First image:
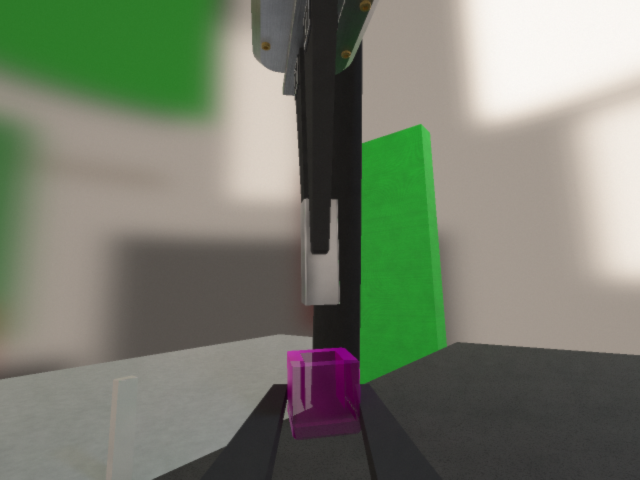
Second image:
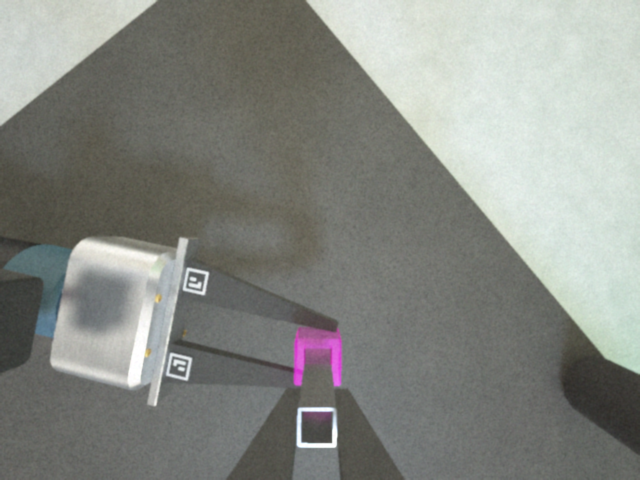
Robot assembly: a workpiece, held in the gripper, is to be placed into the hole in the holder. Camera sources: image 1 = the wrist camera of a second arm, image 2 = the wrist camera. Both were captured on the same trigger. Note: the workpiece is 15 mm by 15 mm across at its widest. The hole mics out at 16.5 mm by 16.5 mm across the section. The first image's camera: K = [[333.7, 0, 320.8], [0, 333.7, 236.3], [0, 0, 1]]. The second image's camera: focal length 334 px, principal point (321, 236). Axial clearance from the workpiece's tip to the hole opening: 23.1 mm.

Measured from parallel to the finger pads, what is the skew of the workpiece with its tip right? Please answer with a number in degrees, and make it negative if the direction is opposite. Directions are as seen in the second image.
0
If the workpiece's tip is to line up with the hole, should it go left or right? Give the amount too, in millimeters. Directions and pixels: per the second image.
0 mm
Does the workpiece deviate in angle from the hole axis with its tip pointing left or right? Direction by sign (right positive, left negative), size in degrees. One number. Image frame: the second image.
0
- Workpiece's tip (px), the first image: (320, 303)
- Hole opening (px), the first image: (320, 356)
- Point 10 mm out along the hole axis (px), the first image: (320, 333)
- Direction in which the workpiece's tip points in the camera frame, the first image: [0.02, 0.99, -0.10]
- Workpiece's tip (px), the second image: (317, 378)
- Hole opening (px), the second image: (317, 362)
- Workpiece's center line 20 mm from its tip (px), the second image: (317, 396)
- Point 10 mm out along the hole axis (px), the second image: (317, 368)
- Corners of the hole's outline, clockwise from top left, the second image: (304, 348), (331, 348), (331, 376), (303, 376)
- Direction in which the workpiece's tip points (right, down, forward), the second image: [-0.01, 0.01, 1.00]
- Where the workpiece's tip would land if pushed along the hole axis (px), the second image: (317, 362)
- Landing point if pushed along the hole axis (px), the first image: (320, 356)
